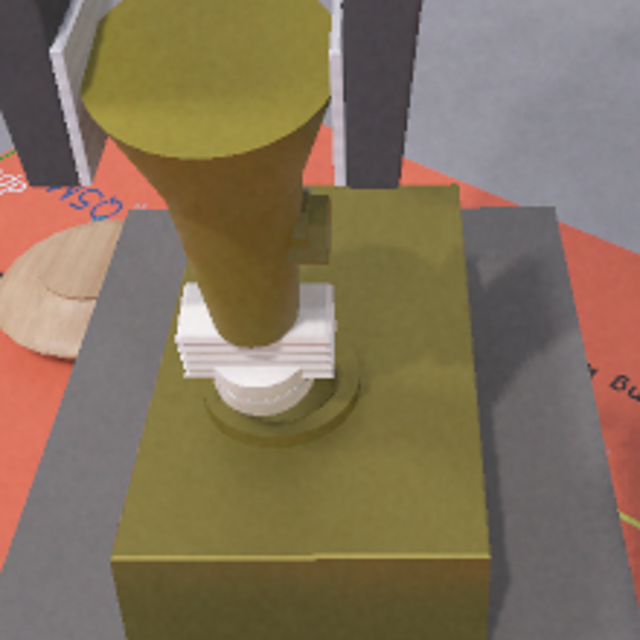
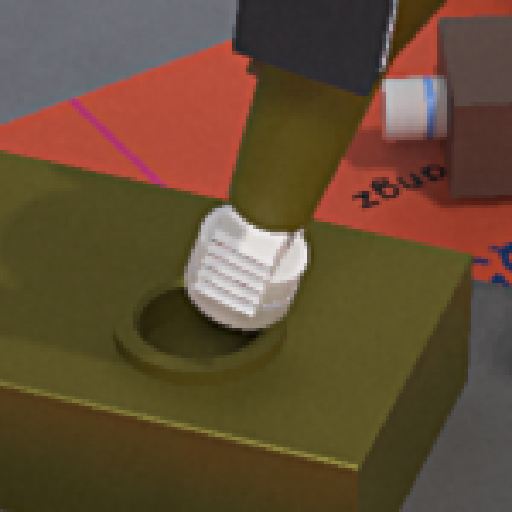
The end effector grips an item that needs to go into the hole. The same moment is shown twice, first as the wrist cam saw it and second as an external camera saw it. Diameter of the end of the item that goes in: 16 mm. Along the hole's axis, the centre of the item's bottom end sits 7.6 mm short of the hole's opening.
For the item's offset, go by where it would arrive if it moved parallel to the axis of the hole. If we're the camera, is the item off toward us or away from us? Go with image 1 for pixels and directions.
toward us
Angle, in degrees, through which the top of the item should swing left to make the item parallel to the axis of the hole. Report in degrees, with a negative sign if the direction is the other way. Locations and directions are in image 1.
-2
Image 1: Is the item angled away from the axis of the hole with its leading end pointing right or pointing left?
right
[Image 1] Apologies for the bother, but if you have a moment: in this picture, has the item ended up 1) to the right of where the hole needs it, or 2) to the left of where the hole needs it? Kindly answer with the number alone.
2
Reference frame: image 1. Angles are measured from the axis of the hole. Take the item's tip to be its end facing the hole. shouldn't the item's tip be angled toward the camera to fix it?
yes
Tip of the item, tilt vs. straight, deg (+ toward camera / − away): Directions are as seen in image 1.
-17°
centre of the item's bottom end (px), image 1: (265, 370)
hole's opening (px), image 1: (281, 375)
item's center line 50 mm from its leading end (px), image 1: (231, 170)
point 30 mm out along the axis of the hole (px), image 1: (269, 230)
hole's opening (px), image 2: (199, 317)
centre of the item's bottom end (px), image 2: (236, 291)
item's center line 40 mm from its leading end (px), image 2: (314, 87)
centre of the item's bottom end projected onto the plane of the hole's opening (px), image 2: (236, 332)
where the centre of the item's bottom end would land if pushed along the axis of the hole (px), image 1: (268, 405)
